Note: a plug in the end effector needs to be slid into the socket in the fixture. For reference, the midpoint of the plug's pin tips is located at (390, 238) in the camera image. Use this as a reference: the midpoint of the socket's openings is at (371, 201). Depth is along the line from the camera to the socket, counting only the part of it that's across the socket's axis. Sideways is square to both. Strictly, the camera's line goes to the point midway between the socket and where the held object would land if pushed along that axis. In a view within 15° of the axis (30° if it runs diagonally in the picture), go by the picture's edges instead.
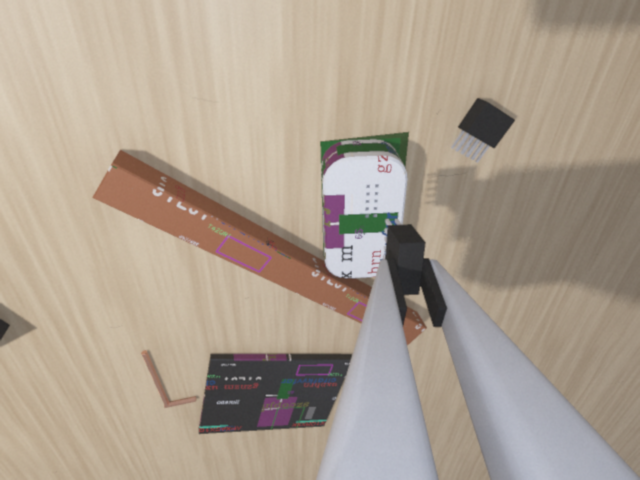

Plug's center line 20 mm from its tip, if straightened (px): (402, 273)
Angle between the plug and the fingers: 14°
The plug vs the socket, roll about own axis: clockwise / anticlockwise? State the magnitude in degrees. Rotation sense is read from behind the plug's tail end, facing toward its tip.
Clockwise, 2°
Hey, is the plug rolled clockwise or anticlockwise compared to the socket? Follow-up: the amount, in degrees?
Clockwise, 2°
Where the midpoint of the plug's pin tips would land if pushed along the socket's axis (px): (378, 204)
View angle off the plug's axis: 29°
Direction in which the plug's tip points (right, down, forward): [-0.08, -0.42, 0.90]
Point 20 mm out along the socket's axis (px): (379, 227)
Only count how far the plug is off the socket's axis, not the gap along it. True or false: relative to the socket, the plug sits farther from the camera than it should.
True
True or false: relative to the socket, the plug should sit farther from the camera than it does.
False
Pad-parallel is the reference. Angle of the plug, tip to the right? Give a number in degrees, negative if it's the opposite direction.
-5
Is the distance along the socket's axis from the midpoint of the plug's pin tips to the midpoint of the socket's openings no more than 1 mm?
No
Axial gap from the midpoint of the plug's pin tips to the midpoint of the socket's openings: 25.8 mm
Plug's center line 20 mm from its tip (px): (406, 264)
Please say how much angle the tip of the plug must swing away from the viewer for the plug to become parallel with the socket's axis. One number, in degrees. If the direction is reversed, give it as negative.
-7
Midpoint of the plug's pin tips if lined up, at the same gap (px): (382, 235)
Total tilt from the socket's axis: 9°
